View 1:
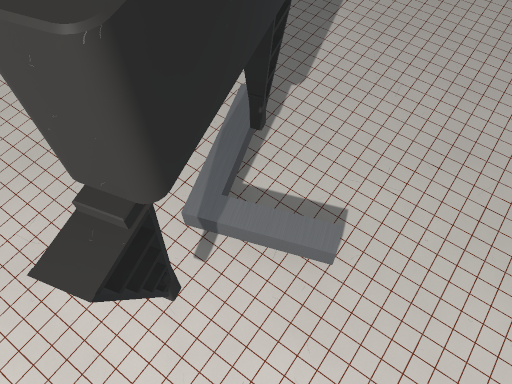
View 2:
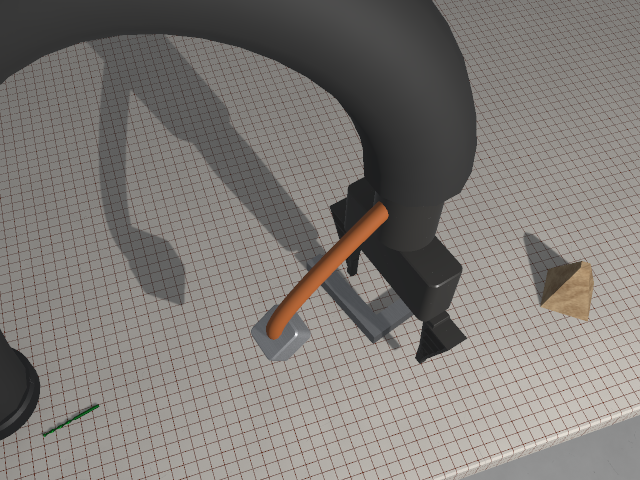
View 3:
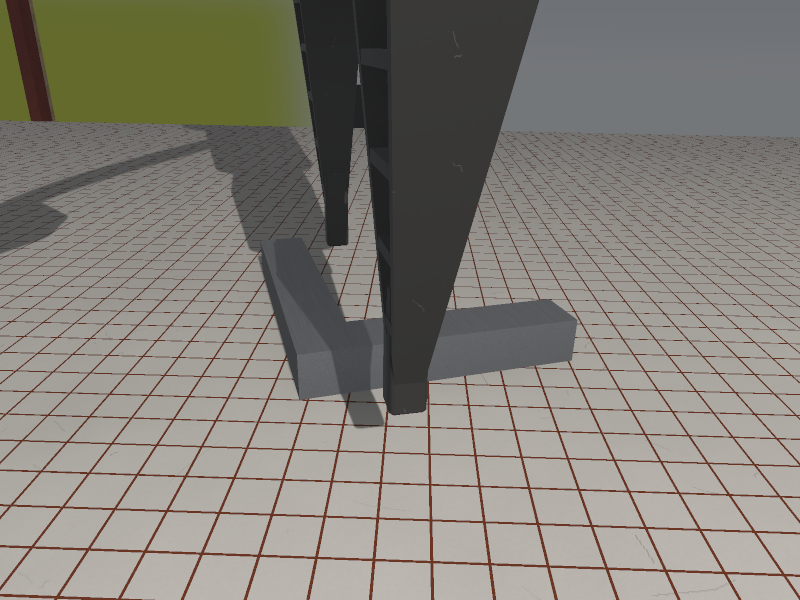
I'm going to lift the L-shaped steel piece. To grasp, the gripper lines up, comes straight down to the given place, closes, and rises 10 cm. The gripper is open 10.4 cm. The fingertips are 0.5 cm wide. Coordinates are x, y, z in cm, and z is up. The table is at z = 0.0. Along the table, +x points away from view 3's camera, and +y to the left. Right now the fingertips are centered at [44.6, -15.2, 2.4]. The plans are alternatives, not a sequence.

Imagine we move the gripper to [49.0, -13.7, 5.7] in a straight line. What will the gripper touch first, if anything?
Nothing

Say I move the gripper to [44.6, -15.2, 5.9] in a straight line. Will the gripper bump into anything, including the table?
No.

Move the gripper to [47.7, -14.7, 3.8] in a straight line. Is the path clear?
Yes.

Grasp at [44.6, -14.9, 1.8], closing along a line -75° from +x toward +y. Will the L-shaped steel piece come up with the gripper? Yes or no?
No

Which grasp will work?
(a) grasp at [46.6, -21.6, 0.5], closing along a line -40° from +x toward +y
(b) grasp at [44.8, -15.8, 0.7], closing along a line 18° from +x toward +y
(b)
